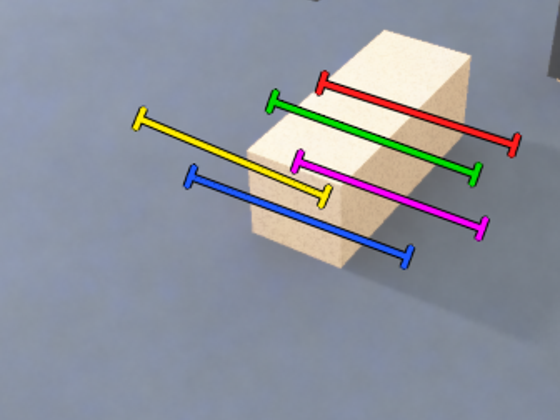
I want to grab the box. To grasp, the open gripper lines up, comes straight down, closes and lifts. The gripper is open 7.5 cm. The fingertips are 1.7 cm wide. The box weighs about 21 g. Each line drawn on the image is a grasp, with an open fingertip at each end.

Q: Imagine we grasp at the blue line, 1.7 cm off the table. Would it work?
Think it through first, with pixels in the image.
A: Open fingertips: [190, 176] and [407, 257]
Way in: clear.
The fingers overlap it by 1.4 cm from their tips.
Width at the pads: 3.1 cm
Once gripped, the pads press on it head-on.
Weight: about 21 g
Center of mass: [363, 142], 4.0 cm horizontally from the middle of where it's gripped
The pads can hold that.
Answer: Yes
